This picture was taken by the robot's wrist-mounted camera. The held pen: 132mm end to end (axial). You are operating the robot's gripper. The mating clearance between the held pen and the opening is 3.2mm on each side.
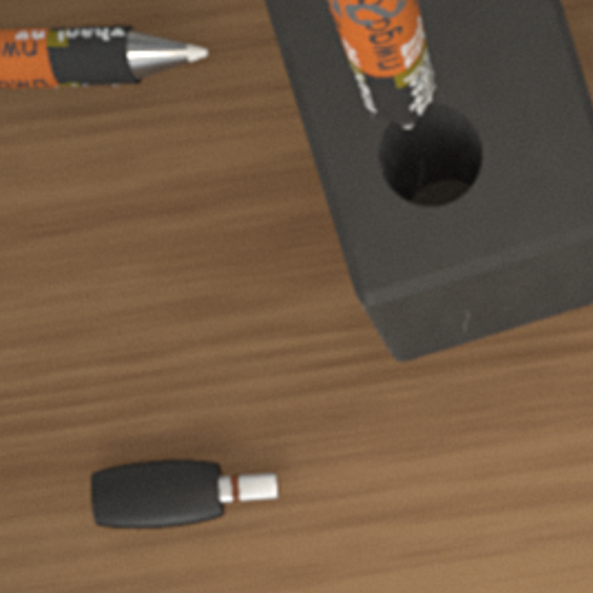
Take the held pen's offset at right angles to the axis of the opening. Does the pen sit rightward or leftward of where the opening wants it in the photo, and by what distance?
Leftward, 2.1 mm
